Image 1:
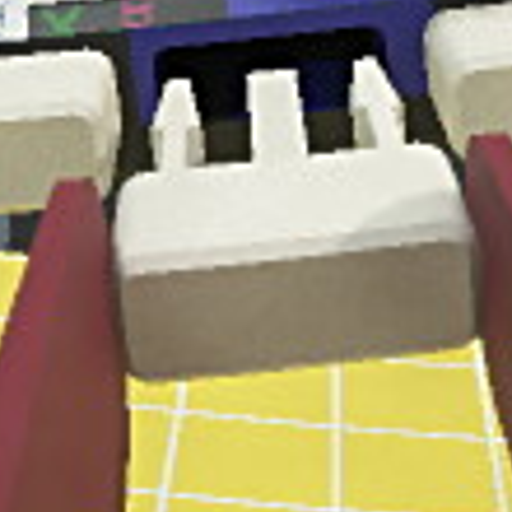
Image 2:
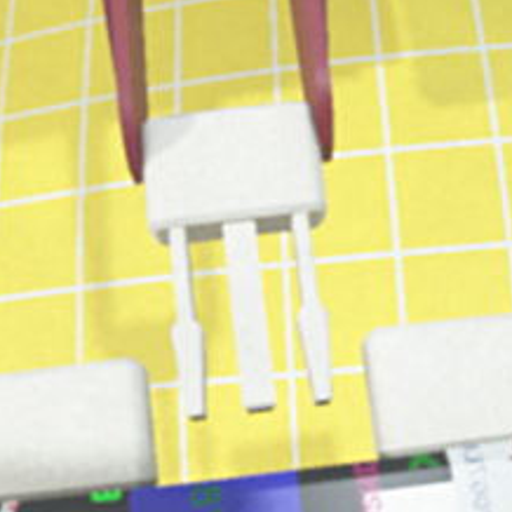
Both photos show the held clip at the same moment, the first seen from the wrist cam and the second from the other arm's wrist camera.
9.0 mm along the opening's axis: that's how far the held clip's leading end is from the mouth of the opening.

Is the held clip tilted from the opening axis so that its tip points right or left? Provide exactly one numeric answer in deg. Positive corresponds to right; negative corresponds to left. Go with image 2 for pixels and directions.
0
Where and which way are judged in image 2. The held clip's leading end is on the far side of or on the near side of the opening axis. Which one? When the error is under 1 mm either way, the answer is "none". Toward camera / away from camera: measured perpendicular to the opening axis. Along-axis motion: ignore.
none
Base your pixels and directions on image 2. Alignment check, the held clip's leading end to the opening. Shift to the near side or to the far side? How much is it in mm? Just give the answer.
0 mm
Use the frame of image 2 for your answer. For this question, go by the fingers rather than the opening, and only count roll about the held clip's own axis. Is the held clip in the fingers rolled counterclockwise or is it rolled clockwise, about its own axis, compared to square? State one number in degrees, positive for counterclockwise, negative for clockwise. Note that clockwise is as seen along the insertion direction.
0
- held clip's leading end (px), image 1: (274, 105)
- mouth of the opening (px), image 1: (271, 76)
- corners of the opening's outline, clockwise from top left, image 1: (150, 48), (383, 23), (391, 103), (160, 128)
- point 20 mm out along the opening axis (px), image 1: (279, 145)
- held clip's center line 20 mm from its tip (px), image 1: (283, 182)
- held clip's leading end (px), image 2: (260, 410)
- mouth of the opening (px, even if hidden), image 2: (268, 475)
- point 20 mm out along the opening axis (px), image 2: (251, 333)
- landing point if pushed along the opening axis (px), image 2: (268, 475)
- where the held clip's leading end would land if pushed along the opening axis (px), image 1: (271, 76)
